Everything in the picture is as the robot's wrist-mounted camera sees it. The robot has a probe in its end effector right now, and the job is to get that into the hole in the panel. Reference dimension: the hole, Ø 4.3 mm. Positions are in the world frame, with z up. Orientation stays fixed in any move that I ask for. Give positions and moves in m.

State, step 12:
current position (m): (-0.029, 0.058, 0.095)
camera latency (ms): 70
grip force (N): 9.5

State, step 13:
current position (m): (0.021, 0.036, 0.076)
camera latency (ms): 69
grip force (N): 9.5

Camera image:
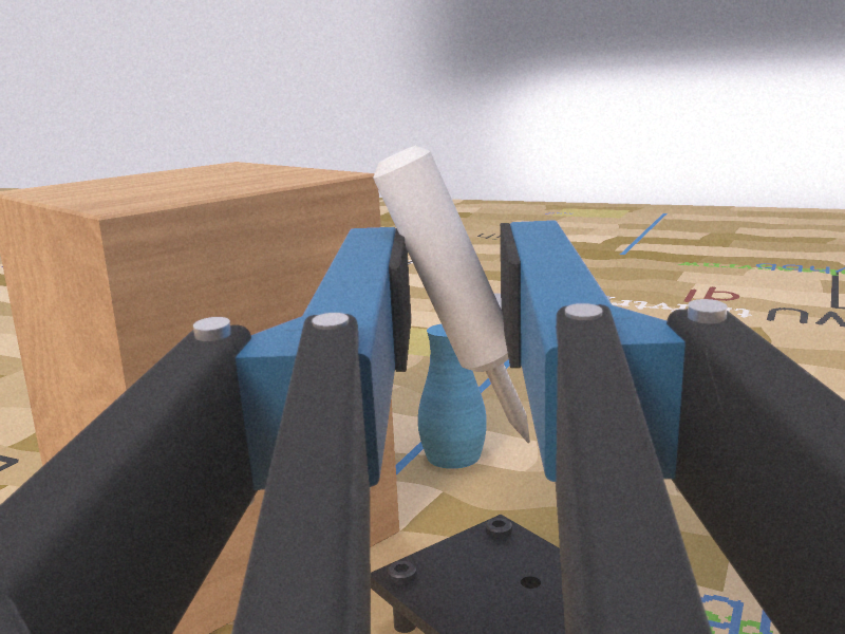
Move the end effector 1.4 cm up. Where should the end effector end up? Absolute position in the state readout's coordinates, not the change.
(0.021, 0.036, 0.090)
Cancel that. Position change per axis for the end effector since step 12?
(0.050, -0.022, -0.019)
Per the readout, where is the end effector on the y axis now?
0.036 m
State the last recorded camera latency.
69 ms
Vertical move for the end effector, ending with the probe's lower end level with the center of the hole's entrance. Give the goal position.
(0.021, 0.036, 0.043)
